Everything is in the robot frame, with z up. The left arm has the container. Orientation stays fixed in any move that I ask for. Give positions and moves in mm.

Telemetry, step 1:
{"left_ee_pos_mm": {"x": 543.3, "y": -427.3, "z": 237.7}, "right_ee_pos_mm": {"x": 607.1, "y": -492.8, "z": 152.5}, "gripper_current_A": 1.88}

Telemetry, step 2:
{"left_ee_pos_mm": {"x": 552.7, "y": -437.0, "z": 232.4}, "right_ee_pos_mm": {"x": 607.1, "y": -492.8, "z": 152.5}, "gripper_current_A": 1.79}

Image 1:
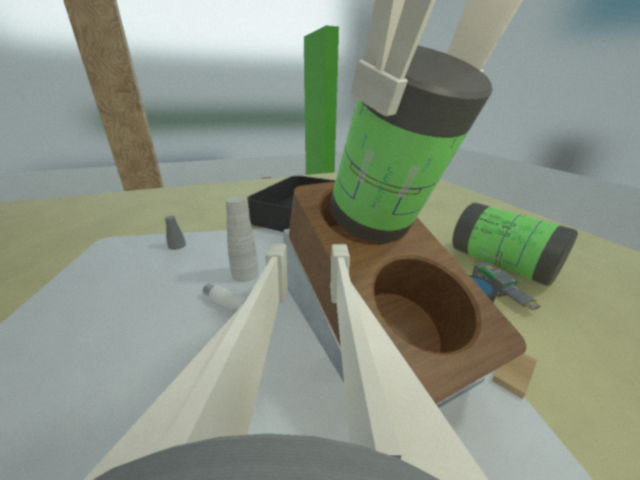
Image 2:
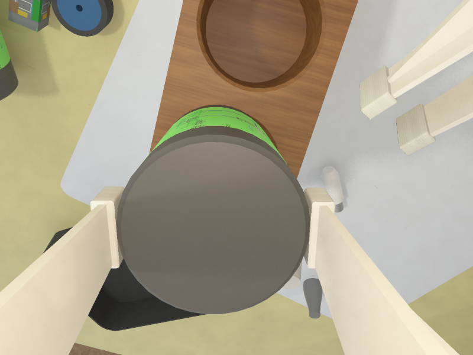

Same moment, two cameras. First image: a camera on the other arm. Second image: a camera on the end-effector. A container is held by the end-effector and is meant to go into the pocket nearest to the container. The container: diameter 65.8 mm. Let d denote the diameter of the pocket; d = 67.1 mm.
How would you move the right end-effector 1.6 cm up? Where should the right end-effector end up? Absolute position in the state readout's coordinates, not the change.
{"x": 607.1, "y": -492.8, "z": 168.5}
